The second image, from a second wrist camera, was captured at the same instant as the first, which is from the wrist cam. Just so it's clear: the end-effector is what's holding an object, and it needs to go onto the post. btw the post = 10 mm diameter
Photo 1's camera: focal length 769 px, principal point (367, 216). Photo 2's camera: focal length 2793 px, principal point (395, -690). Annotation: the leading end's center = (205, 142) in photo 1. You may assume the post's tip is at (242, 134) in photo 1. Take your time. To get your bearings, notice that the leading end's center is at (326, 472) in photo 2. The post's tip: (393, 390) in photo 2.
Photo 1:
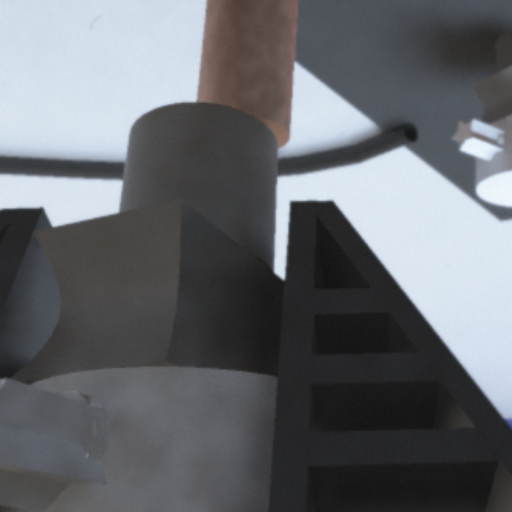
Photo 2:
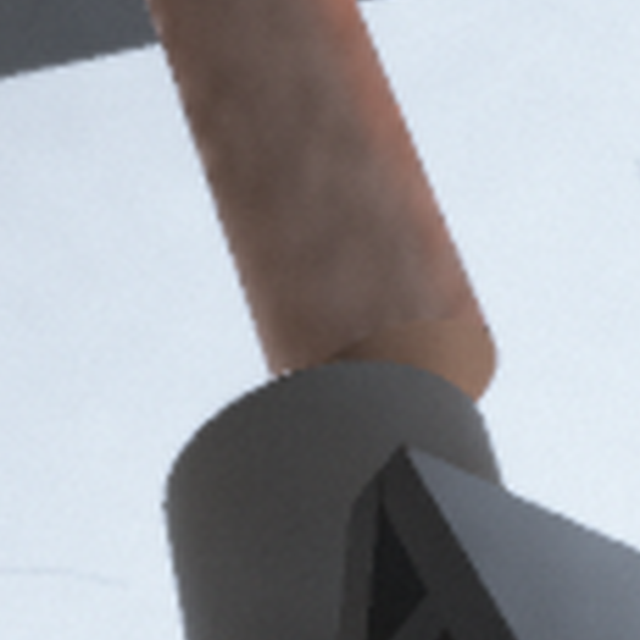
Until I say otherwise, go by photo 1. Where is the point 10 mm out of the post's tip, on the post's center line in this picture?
(235, 225)
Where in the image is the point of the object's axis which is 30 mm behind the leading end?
(180, 448)
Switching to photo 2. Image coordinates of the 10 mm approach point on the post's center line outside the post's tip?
(468, 594)
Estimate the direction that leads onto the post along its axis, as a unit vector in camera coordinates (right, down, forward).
[-0.31, -0.57, 0.76]
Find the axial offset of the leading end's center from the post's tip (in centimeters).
0.21 cm
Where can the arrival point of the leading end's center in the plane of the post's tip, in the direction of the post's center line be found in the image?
(313, 431)
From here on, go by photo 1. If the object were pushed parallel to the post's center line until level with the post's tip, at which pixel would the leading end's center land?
(206, 123)
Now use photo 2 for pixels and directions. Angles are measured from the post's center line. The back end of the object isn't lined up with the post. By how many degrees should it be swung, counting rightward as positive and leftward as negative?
+5°
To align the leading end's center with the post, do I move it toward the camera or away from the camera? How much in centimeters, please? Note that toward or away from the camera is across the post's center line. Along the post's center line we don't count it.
toward, 0.07 cm
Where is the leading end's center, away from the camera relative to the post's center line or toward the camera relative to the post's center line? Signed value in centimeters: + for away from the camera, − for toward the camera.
0.07
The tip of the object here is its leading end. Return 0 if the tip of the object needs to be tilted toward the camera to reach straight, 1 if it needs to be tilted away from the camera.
0
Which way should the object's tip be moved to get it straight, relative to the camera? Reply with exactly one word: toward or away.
toward
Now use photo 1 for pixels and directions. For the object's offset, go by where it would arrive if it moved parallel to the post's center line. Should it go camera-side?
No.
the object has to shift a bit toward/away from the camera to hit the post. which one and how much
away, 1.7 mm
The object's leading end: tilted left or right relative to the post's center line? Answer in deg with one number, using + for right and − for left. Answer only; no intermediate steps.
-1
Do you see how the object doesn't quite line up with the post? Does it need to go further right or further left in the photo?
It needs to go further right.
